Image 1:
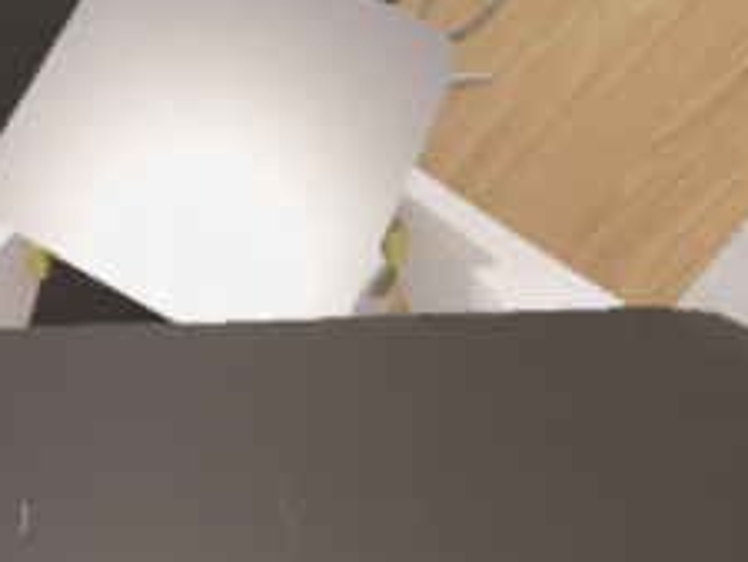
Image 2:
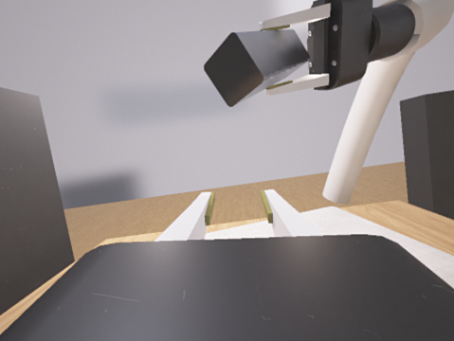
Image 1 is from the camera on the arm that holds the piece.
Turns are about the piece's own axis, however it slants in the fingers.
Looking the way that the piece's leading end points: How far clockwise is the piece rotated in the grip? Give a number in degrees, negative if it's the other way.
+29
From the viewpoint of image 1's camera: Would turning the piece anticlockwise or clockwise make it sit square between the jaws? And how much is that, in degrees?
29° anticlockwise
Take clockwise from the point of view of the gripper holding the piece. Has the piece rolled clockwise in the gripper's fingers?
yes
